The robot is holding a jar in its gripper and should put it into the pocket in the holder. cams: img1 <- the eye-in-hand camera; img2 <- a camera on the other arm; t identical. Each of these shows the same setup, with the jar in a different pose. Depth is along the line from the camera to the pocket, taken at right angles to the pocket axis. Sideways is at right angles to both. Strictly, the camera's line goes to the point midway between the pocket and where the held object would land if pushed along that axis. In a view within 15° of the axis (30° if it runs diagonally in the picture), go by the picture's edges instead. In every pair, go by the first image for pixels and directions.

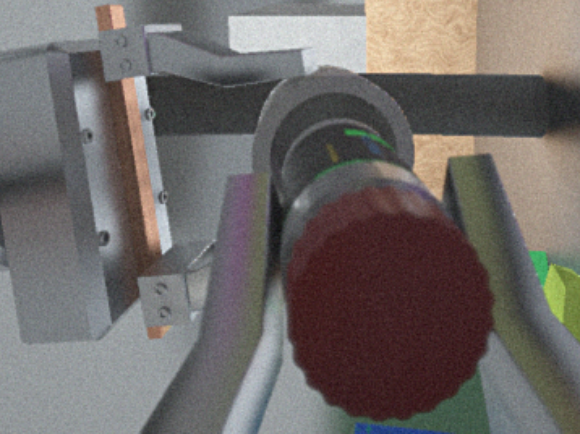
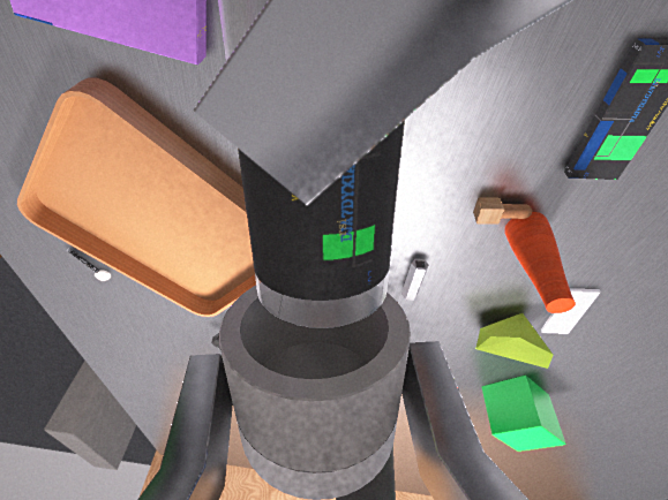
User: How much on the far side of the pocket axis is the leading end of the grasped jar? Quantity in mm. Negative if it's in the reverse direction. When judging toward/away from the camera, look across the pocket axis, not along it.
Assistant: 2.1
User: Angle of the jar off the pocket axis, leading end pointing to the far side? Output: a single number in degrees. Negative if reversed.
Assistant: 0
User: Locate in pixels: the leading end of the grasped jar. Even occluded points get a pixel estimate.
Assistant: [338, 173]
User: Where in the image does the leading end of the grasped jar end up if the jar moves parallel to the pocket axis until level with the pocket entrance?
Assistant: [334, 163]
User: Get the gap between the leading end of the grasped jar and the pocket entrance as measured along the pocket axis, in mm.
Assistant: 10.4

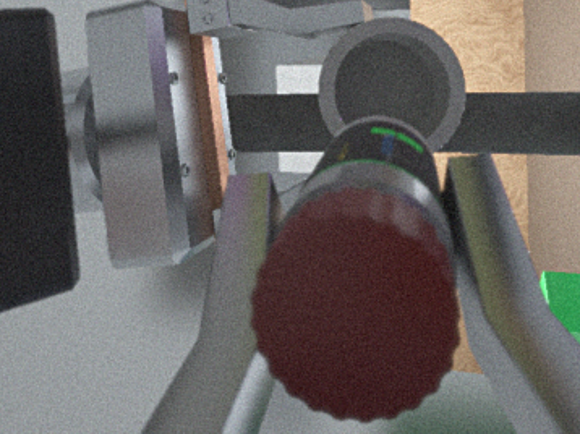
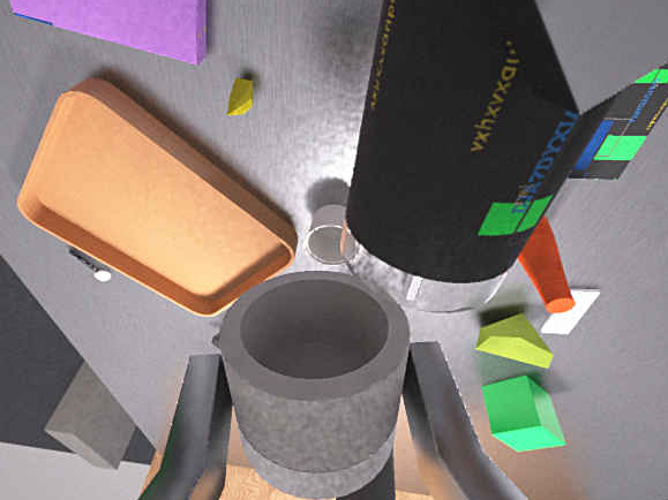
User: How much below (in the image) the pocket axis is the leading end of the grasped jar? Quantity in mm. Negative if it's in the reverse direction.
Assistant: 23.1
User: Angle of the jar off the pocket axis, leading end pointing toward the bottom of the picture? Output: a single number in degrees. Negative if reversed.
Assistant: -8
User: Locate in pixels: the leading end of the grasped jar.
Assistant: [379, 170]
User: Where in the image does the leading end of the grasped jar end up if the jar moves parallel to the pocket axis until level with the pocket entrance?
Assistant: [372, 158]
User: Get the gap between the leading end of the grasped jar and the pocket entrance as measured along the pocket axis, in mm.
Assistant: 24.8

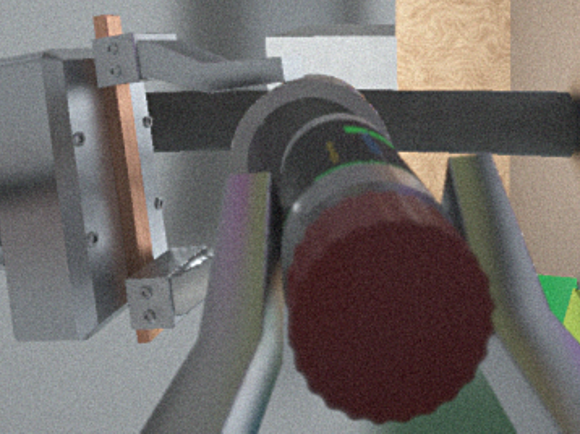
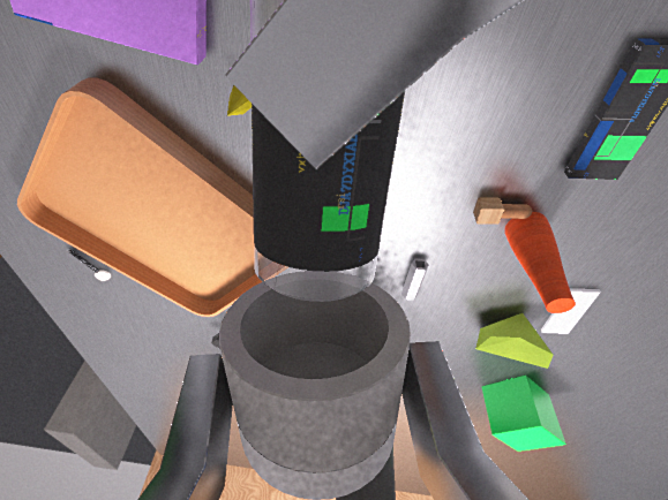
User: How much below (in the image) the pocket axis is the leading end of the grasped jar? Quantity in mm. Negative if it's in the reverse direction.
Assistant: -0.6
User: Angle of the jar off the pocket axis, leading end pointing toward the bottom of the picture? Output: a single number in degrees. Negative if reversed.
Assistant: -5
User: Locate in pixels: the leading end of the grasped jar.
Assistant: [337, 167]
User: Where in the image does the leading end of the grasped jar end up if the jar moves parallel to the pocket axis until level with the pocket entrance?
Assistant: [336, 159]
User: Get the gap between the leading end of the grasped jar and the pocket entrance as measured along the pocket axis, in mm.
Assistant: 10.6
